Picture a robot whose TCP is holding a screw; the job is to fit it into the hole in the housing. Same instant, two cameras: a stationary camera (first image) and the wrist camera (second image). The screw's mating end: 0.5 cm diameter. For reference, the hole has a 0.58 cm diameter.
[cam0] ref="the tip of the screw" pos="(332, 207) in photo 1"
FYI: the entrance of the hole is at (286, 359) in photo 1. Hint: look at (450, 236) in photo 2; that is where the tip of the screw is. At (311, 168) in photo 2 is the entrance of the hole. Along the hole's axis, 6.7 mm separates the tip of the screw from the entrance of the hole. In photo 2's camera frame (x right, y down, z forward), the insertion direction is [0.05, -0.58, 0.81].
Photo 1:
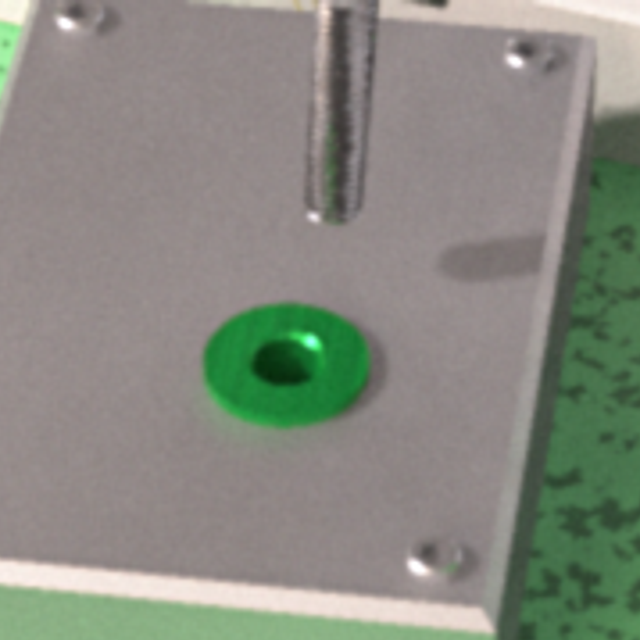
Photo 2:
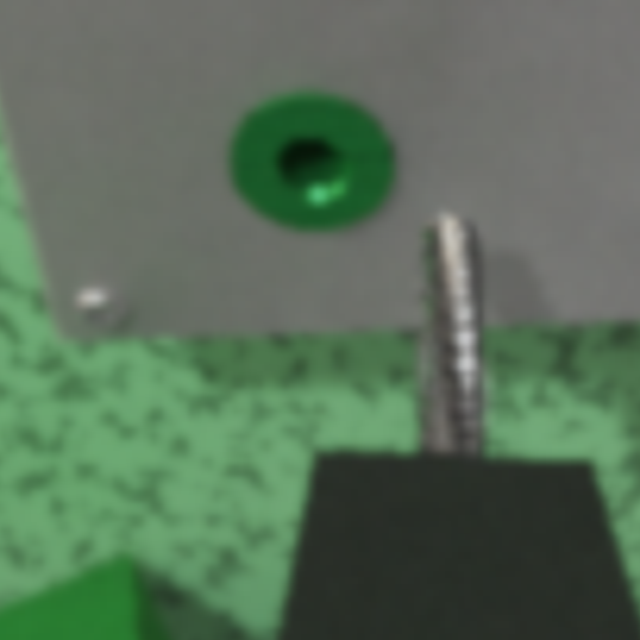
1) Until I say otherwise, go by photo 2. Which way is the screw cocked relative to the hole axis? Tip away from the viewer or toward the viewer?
Toward
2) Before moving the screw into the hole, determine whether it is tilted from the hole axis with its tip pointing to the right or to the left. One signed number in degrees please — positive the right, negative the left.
-1
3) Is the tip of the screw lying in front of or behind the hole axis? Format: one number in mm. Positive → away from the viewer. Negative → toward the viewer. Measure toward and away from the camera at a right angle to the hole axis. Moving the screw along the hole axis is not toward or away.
0.5
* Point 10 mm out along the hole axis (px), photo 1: (283, 265)
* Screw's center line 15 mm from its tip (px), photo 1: (344, 60)
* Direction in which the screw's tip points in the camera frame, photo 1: [-0.06, 0.62, 0.78]
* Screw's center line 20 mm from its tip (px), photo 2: (451, 435)
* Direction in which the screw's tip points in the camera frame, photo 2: [0.03, -0.63, 0.77]
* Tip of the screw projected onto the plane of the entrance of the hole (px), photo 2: (451, 183)
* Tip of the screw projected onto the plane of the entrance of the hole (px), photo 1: (333, 269)
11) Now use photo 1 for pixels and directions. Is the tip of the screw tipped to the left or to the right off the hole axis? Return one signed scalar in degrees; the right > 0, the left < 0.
-4
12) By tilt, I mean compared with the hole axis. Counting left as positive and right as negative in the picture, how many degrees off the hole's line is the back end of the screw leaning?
-4°
